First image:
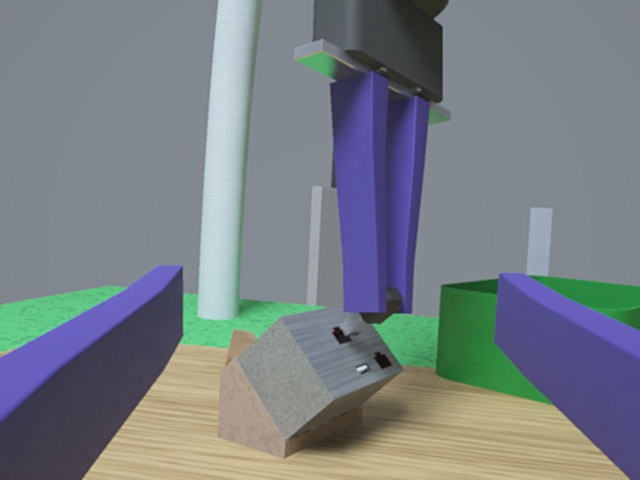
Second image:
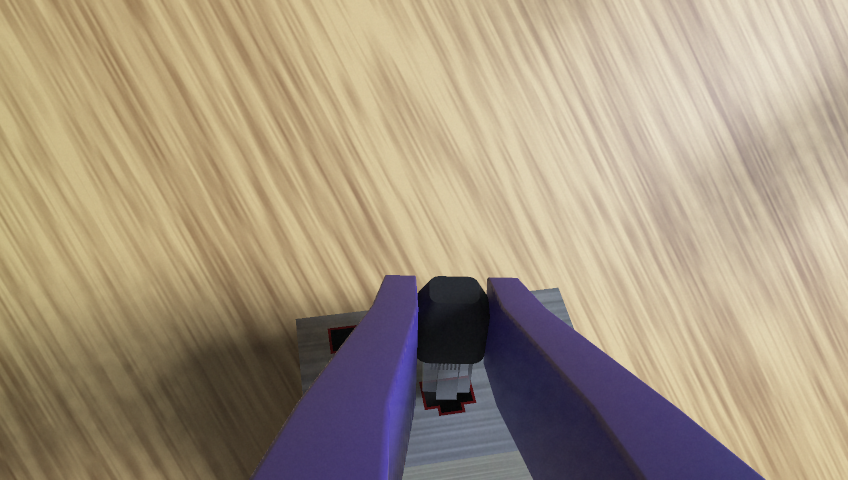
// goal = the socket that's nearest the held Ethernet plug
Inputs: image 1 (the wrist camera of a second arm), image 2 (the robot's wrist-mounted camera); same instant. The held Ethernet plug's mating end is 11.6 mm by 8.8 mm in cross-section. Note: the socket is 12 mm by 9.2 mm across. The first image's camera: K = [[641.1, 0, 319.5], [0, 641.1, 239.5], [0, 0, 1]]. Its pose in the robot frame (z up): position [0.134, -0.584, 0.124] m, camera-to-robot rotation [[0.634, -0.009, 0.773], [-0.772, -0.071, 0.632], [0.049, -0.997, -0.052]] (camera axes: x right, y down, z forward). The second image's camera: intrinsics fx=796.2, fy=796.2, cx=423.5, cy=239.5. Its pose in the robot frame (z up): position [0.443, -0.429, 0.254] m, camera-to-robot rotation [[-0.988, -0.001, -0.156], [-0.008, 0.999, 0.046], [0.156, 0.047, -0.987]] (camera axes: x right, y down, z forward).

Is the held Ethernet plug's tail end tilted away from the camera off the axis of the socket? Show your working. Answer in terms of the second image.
Tip at [445, 381]
30 mm back along its center line: [453, 303]
If it were straight, that would be at [453, 308]
The difference has a component of 4.7 px away from the camera
At about 3.51 px/mm, that's 4.7 / 3.51 = 1.3 mm
Its tail end leans asin(1.3 / 30) = 2° that way, so its tip points towards the camera
=> yes
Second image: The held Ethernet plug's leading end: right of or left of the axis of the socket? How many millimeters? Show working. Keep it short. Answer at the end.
Tip at [445, 381], socket at [447, 392]
Gap along the axis ≈ 5.1 mm
Pushed straight in, it lands at [444, 392]
Its miss has a component of 3.1 px left
Scale that way ≈ 3.91 px/mm
Offset = 3.1 / 3.91 = 0.8 mm
=> 0.8 mm left
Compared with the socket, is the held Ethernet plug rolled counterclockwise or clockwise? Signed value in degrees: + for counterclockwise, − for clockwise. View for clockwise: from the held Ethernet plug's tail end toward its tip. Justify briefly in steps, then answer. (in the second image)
Across its tip, its midline runs from [422, 381] to [468, 382]
Matched to the socket, that would run from [422, 384] to [467, 378]
So it's rolled about 10° clockwise
=> -10
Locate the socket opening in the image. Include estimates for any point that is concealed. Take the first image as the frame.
[341, 336]
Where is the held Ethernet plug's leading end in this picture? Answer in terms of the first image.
[349, 330]
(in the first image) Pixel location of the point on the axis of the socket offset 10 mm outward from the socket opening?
[354, 325]
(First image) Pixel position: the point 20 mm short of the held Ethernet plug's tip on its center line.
[375, 309]
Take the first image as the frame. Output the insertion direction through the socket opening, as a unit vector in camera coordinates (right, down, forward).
[-0.63, 0.65, 0.43]
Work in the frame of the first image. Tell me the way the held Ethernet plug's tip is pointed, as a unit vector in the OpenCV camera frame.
[-0.65, 0.61, 0.45]
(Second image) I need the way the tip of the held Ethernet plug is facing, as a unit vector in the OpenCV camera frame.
[-0.04, 0.71, 0.70]
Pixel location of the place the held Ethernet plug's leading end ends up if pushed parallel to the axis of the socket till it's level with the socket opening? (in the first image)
[342, 336]
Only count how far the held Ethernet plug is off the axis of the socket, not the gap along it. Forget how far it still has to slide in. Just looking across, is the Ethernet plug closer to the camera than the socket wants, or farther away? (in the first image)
farther away
